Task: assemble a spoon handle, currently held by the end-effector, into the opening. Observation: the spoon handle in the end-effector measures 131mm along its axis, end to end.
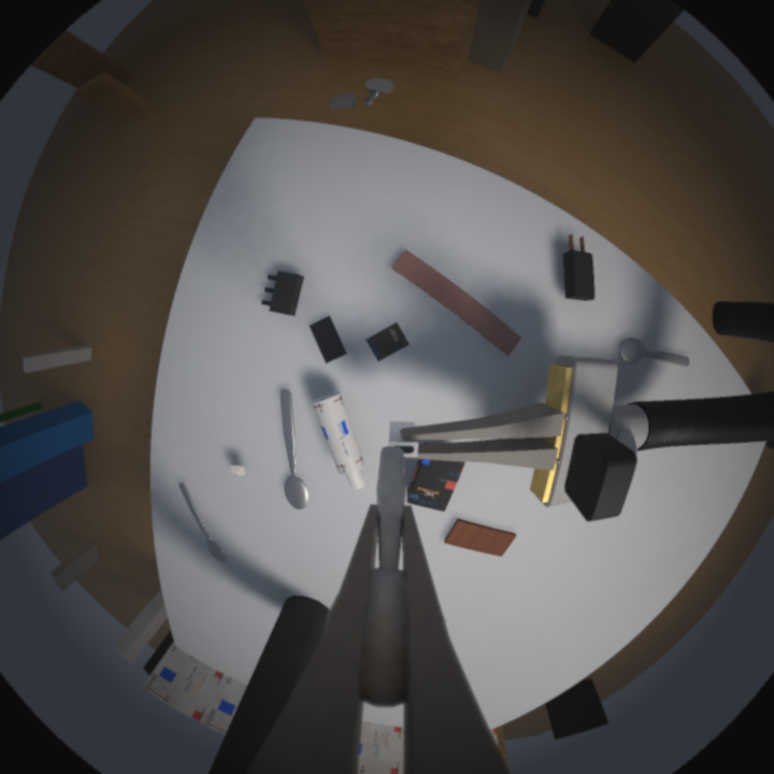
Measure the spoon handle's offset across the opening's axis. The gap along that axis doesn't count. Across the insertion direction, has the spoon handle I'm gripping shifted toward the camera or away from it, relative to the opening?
It has shifted toward the camera.
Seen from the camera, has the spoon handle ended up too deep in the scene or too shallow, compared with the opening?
Too shallow
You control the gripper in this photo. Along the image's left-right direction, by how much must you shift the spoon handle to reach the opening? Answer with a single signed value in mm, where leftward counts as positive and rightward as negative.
-6 mm
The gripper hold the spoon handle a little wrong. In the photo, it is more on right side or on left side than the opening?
Left side
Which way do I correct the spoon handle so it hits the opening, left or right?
right
